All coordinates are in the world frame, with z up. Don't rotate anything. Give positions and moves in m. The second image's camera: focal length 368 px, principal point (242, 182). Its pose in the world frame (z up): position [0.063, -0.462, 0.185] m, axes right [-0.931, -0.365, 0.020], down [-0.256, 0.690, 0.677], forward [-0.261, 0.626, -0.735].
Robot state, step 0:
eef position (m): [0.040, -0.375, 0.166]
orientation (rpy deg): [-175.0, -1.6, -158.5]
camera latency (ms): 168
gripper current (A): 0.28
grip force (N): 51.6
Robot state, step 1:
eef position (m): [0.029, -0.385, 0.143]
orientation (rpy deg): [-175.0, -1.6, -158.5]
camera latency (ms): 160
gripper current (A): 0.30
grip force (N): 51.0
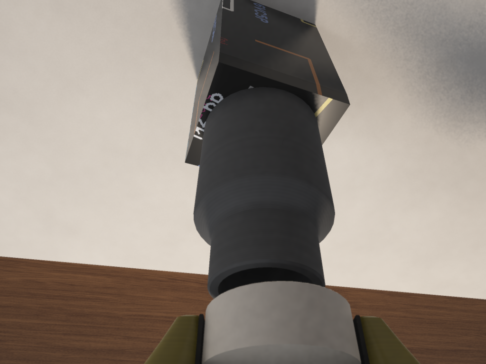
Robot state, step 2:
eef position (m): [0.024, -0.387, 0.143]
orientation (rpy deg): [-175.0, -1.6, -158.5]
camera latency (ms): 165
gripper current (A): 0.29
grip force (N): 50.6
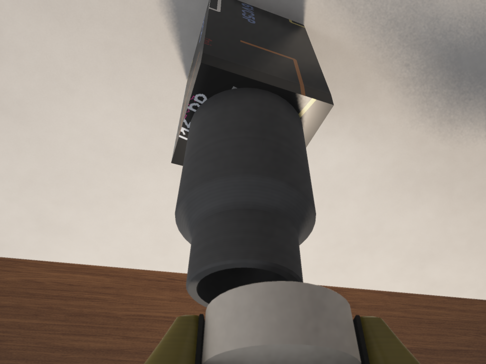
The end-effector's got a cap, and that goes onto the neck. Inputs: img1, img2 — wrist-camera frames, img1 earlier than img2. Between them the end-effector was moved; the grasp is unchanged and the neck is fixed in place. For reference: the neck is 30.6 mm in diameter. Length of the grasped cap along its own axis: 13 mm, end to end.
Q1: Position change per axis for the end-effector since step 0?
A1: [-0.016, -0.012, -0.023]
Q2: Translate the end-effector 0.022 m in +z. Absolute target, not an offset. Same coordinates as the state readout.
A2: [0.024, -0.387, 0.165]
